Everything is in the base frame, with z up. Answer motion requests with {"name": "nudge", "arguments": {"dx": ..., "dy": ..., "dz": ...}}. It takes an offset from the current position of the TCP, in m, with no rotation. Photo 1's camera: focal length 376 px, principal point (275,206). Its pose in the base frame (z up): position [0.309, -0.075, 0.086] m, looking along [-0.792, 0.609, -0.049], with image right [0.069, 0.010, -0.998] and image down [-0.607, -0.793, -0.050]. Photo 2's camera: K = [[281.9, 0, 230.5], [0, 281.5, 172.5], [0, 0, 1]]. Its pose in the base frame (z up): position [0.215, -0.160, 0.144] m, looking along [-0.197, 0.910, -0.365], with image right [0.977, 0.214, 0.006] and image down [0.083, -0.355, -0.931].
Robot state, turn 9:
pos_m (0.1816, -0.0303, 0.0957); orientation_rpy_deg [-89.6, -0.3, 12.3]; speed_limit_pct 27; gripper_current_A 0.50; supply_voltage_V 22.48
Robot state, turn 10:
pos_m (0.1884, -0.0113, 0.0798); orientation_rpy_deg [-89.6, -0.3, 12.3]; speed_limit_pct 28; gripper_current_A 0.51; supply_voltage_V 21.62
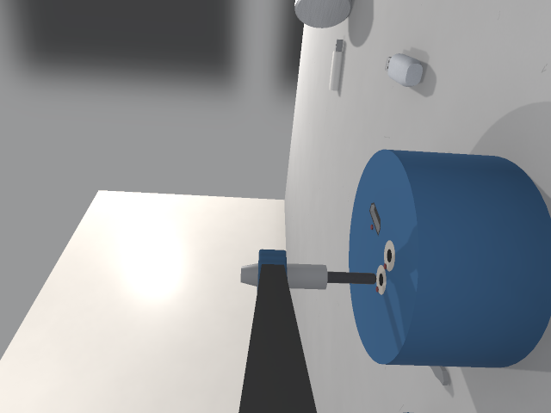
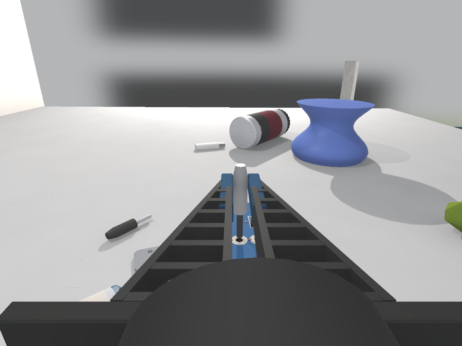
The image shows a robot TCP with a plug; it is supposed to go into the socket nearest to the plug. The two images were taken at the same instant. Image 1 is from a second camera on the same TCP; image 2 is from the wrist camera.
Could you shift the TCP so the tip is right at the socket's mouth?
{"name": "nudge", "arguments": {"dx": -0.0001, "dy": -0.0002, "dz": -0.0022}}
